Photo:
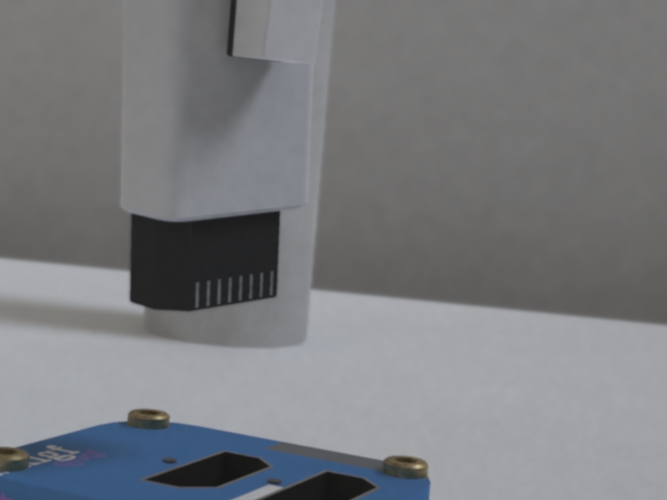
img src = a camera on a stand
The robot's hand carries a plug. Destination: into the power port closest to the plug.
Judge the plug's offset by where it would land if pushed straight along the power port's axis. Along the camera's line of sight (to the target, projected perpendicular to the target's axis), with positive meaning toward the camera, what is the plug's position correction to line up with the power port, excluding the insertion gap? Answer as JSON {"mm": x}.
{"mm": 2.4}

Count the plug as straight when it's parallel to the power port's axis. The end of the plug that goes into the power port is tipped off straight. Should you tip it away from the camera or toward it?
toward

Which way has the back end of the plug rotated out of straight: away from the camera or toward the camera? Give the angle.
Toward the camera, 5.7°

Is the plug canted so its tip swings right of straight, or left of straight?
Right

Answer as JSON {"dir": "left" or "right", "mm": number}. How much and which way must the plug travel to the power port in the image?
{"dir": "right", "mm": 2.1}

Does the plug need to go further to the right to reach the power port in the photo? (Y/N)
Y
